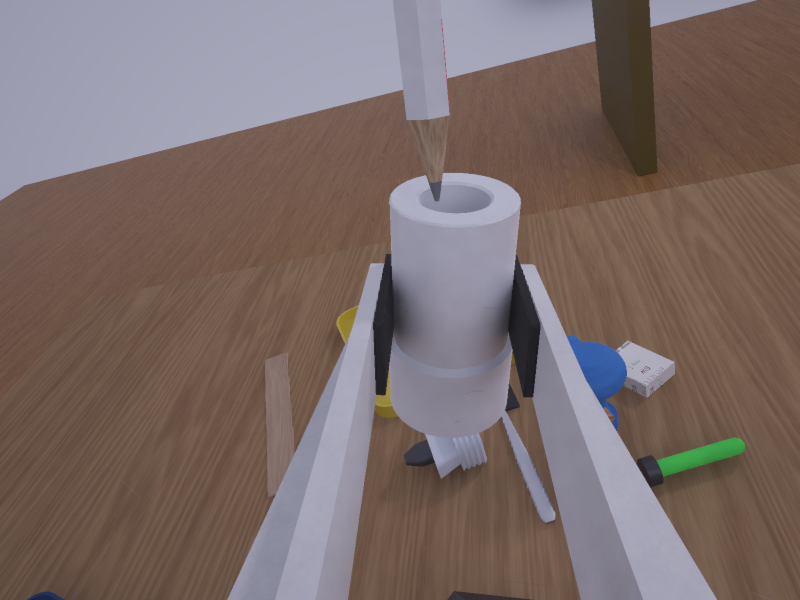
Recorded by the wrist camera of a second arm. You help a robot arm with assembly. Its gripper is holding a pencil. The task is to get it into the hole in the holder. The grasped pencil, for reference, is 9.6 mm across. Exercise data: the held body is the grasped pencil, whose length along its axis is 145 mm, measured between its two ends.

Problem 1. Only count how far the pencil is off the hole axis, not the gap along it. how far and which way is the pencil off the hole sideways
4 mm left
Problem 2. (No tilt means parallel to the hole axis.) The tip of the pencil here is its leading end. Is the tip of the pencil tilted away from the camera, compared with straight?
No
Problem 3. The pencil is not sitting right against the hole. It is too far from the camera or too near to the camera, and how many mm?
Too near to the camera, by 10 mm.
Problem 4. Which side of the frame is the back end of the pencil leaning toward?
Left
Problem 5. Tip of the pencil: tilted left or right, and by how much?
Right by 7°
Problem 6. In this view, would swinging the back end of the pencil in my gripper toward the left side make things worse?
Yes
